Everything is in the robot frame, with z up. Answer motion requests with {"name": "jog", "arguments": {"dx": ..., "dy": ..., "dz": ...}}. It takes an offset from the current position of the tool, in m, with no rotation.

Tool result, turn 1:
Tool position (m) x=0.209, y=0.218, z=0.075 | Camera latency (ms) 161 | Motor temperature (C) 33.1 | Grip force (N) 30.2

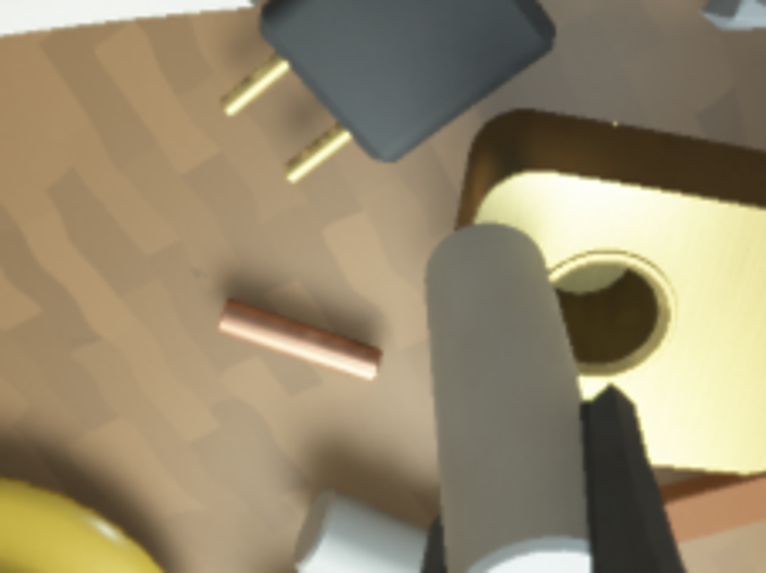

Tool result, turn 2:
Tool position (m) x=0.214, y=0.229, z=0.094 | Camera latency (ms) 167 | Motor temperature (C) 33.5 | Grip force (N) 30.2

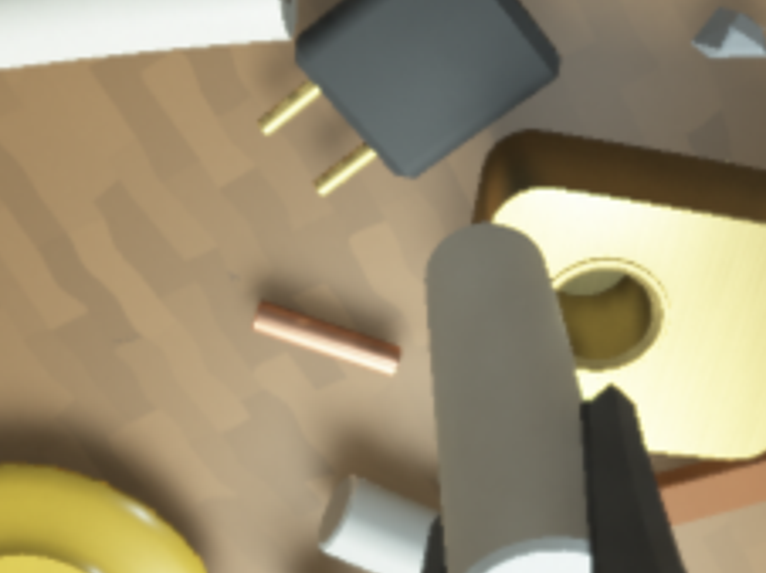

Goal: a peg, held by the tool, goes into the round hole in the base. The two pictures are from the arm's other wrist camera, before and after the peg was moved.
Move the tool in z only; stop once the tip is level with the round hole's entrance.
{"name": "jog", "arguments": {"dx": 0.000, "dy": 0.000, "dz": -0.022}}

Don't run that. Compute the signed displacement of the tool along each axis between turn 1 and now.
x=0.005, y=0.011, z=0.019

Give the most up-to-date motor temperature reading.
33.5 C
